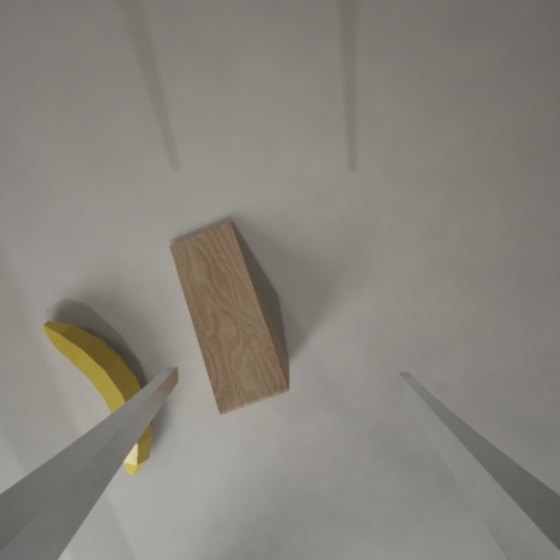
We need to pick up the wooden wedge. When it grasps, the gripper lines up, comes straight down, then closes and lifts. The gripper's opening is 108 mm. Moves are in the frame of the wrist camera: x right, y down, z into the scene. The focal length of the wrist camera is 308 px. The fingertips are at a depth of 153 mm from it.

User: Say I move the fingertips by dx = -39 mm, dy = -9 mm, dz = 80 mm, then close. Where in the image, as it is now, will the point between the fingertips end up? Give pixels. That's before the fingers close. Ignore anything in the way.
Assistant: (231, 330)

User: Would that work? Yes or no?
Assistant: Yes

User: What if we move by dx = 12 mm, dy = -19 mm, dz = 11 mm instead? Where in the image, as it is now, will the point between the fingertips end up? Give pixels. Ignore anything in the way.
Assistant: (308, 333)

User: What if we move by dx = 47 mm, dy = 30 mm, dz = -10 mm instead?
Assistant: (387, 447)
